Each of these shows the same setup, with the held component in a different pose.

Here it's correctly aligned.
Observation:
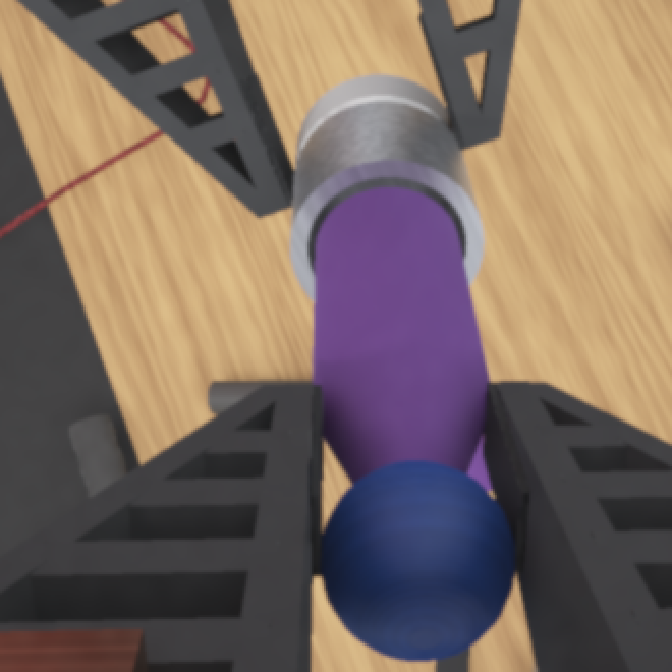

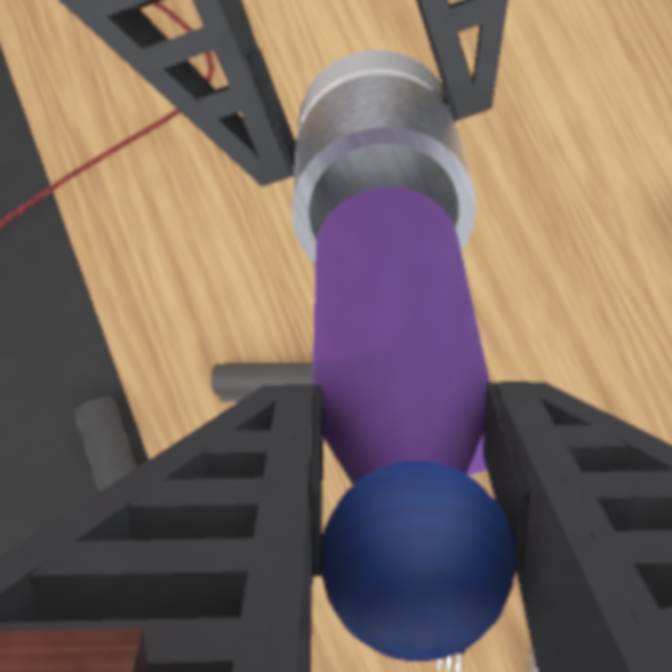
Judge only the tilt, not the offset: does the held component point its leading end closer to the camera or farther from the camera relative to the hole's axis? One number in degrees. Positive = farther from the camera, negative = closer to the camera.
0

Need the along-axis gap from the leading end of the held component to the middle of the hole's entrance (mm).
8.6

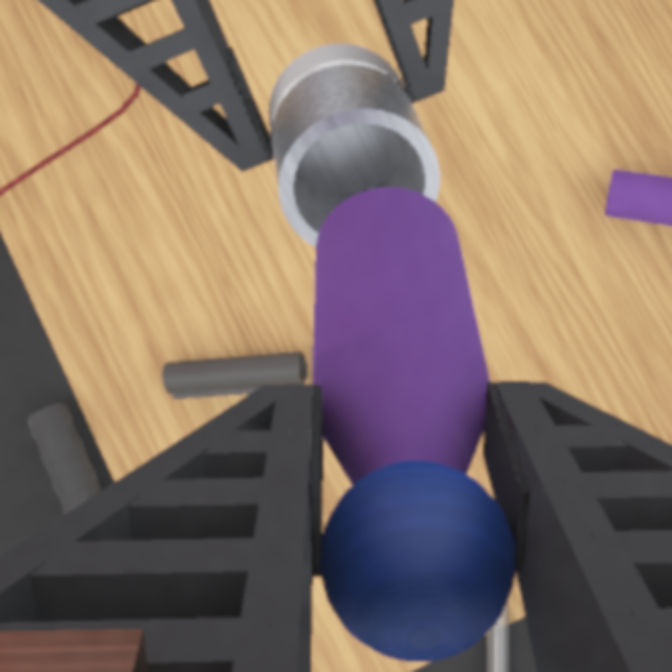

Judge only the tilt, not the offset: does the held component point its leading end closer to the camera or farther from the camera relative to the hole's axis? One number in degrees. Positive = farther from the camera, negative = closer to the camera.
2

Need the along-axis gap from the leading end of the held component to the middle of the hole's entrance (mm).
25.6

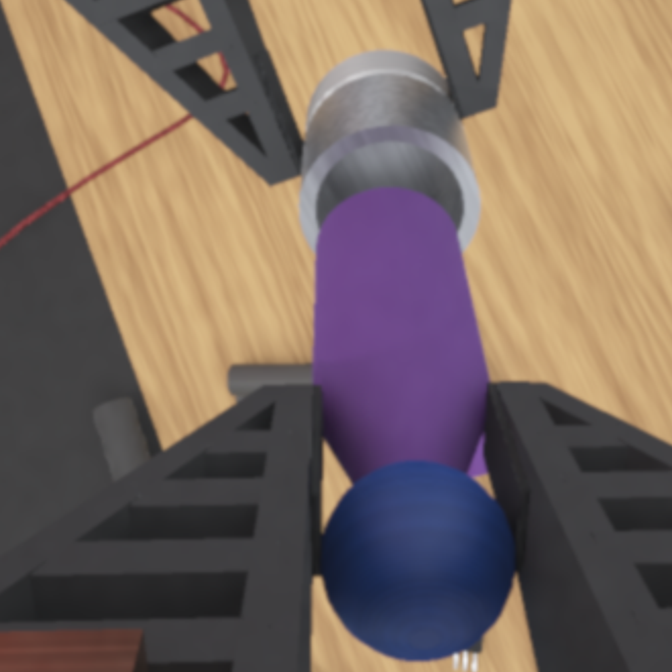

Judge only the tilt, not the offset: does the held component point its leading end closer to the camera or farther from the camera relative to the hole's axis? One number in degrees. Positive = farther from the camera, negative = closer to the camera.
0

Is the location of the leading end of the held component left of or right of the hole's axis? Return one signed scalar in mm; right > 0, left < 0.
-0.7

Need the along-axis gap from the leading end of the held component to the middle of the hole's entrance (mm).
10.1

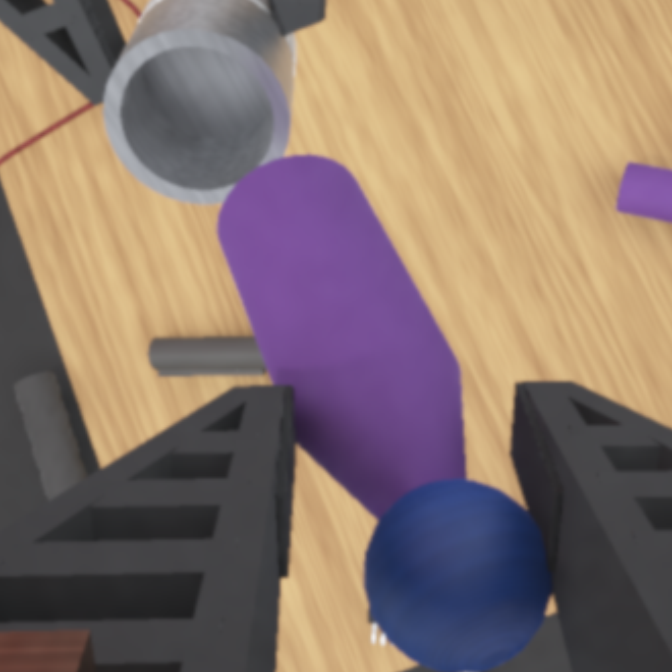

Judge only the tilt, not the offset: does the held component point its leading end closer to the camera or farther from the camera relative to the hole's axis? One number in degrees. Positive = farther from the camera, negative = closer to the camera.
-7

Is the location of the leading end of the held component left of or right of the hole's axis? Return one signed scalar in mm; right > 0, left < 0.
12.8

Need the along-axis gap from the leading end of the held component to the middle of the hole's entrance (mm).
17.4

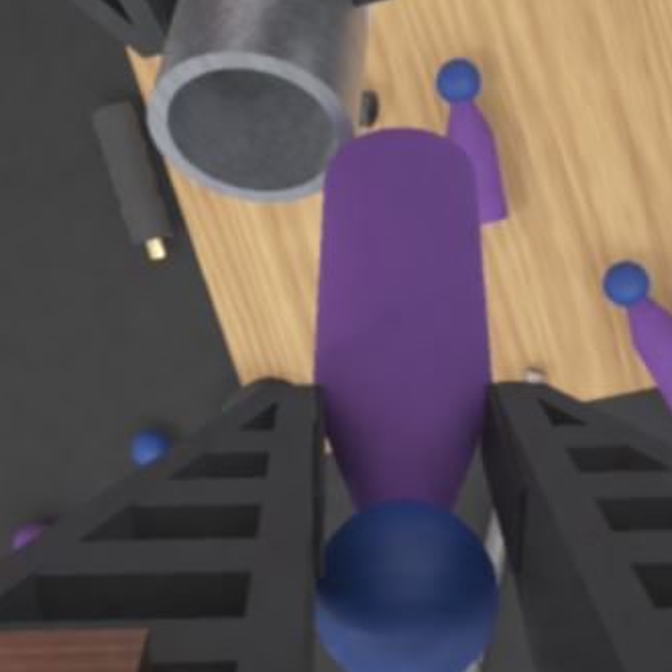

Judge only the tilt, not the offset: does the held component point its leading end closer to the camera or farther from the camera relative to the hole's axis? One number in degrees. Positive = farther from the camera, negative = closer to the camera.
5

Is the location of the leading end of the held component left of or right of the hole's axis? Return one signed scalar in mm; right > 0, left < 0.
17.5

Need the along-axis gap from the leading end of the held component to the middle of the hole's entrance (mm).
2.7

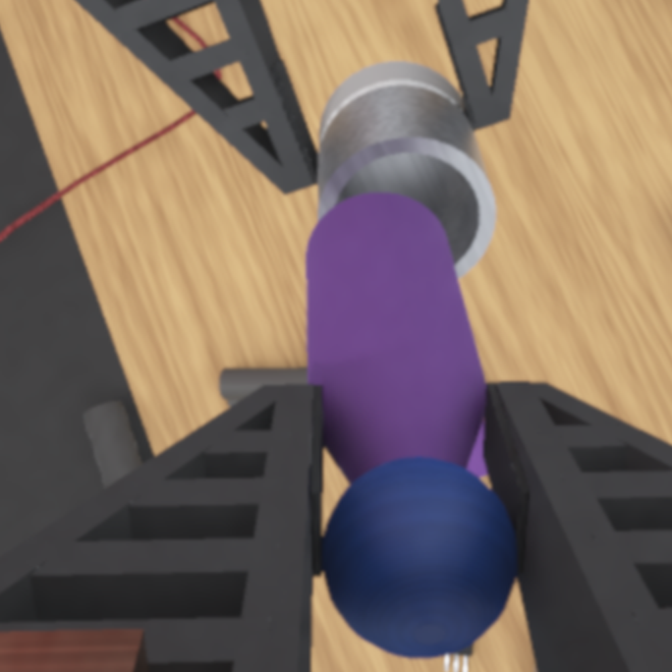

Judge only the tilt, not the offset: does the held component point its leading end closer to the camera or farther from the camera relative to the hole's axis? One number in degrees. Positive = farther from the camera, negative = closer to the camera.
1

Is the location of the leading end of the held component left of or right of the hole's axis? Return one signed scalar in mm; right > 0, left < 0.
-4.2

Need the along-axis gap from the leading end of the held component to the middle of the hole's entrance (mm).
11.0

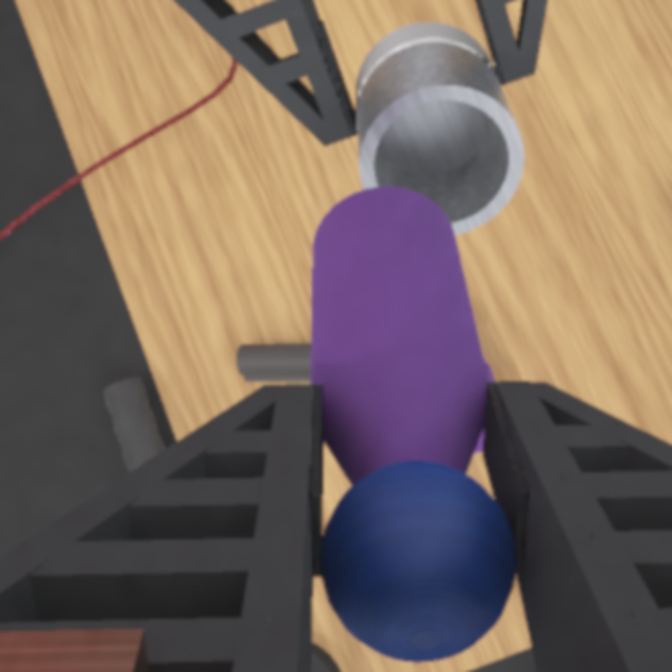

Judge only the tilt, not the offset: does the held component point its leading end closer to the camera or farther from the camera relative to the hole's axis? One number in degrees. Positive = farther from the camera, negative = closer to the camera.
0

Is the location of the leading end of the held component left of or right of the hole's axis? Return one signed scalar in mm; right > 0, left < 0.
-9.2

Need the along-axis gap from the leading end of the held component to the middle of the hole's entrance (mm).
25.0
